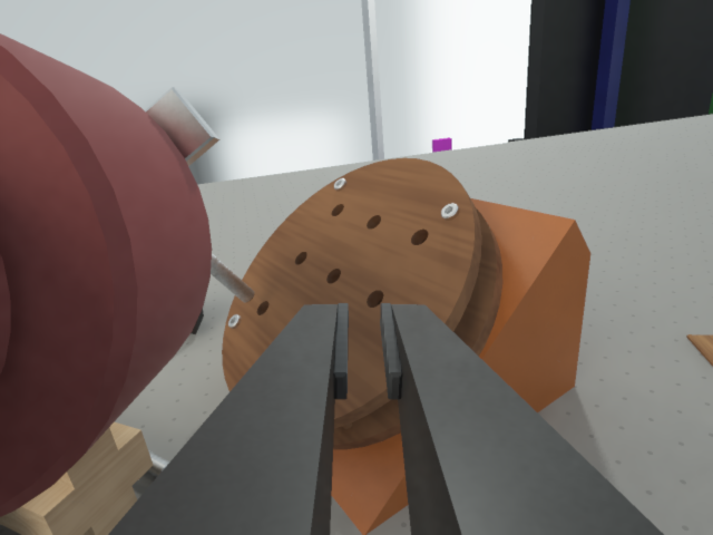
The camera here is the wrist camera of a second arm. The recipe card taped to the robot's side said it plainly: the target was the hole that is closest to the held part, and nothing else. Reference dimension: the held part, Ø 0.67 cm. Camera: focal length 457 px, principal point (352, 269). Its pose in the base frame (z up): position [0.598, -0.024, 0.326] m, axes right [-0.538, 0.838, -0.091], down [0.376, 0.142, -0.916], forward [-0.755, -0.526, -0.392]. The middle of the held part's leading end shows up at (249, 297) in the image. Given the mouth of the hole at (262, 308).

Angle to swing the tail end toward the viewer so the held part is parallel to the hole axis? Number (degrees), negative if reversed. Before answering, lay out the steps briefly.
If it were straight, the held part would be seen about 60° from end-on
It's seen about 62° from end-on
Its tail end leans 62 - 60 = 2° away from the viewer, so its leading end points toward the viewer
So: 2
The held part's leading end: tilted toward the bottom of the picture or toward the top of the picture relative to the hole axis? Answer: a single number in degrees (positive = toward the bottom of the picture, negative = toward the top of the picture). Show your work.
Leading end at (249, 297)
20 mm back along its center line: (217, 269)
If it were straight, that would be at (214, 273)
The difference has a component of 4.8 px toward the top of the picture
At about 2.45 px/mm, that's 4.8 / 2.45 = 2.0 mm
Its tail end leans asin(2.0 / 20) = 6° that way, so its leading end points toward the bottom of the picture
So: 6
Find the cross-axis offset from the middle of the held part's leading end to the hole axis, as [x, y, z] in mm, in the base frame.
[0.9, 1.2, -0.3]
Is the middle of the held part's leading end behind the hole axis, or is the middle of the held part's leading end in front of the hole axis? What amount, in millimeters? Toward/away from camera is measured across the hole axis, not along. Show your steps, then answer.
Leading end at (249, 297), hole at (262, 308)
Gap along the axis ≈ 7.8 mm
Pushed straight in, it lands at (262, 306)
Its miss has a component of 1.6 px away from the viewer
Scale that way ≈ 1.18 px/mm
Offset = 1.6 / 1.18 = 1.4 mm
So: Behind, 1.4 mm
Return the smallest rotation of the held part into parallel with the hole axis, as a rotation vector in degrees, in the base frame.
[0, 6, 2]
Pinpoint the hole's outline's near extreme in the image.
(266, 310)
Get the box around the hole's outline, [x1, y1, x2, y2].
[256, 301, 268, 315]
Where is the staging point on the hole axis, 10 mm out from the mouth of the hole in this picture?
(246, 296)
